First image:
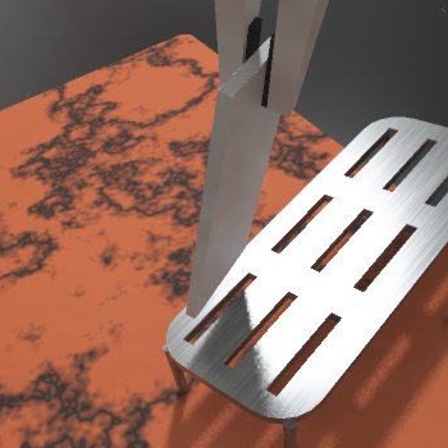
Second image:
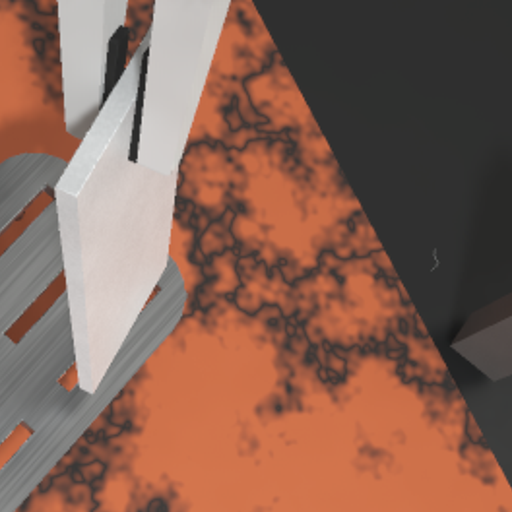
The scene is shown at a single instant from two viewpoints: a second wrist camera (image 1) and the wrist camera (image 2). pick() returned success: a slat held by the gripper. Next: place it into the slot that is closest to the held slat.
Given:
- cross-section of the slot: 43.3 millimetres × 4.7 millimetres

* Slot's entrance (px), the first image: [221, 306]
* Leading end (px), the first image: [216, 280]
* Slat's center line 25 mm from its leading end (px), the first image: [226, 237]
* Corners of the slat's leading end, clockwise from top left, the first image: [236, 244], [245, 248], [195, 319], [185, 314]
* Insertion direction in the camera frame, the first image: [0.17, 0.58, 0.80]
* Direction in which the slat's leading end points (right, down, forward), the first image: [-0.09, 0.51, 0.85]
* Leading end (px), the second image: [123, 326]
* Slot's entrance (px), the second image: [110, 333]
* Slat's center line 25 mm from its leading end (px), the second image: [124, 283]
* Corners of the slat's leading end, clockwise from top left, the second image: [153, 259], [166, 265], [92, 394], [79, 388]
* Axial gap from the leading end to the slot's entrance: 13.7 mm
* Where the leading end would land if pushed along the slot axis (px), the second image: [110, 342]
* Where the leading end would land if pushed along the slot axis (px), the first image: [221, 302]
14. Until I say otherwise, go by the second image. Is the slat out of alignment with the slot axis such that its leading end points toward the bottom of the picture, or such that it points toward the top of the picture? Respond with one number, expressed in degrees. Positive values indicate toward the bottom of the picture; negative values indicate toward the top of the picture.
5
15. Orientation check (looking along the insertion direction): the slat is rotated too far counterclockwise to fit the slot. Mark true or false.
True
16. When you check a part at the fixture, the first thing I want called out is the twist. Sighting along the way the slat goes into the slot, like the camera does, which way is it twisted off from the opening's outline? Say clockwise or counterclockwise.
counterclockwise
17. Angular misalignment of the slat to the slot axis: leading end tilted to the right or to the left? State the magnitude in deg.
15° right
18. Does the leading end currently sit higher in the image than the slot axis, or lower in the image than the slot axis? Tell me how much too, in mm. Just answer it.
2.7 mm lower
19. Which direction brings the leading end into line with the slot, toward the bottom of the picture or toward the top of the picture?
Up
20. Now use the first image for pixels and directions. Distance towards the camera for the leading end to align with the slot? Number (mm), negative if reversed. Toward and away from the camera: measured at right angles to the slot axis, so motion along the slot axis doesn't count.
2.7
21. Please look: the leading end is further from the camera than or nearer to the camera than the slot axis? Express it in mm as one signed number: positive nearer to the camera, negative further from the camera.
-2.7
